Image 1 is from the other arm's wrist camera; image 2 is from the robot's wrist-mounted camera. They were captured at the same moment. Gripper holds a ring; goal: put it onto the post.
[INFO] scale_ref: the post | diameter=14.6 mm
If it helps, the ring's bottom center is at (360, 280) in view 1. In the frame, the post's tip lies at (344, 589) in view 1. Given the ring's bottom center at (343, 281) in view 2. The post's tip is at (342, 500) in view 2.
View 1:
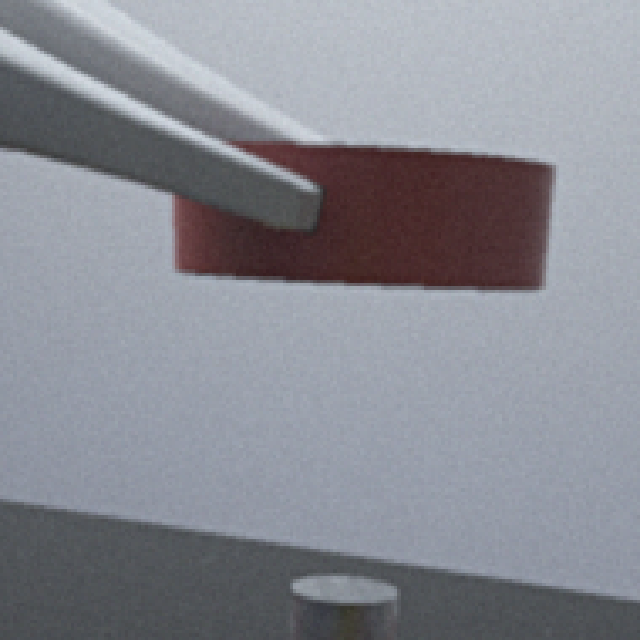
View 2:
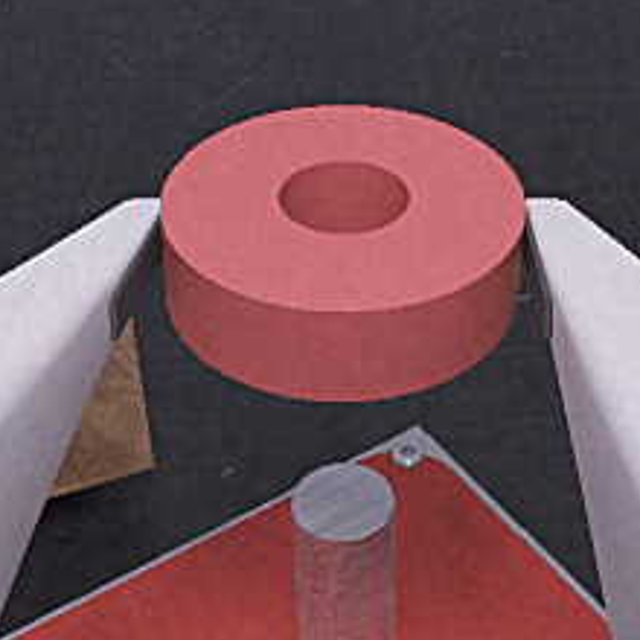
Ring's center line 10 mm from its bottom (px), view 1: (363, 189)
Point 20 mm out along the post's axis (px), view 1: (354, 437)
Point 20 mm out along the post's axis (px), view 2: (339, 393)
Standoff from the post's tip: 38.8 mm
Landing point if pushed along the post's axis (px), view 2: (349, 501)
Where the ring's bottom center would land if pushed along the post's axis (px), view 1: (341, 590)

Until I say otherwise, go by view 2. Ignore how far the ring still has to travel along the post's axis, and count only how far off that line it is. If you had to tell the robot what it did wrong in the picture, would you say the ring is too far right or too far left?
I'd say it's too far right.

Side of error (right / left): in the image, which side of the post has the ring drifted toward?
Right

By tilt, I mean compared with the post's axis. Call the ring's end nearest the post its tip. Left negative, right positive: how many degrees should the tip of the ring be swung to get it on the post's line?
1.9°

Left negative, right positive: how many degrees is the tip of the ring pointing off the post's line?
-1.9°

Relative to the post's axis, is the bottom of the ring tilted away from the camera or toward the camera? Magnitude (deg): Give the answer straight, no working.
0.7° away
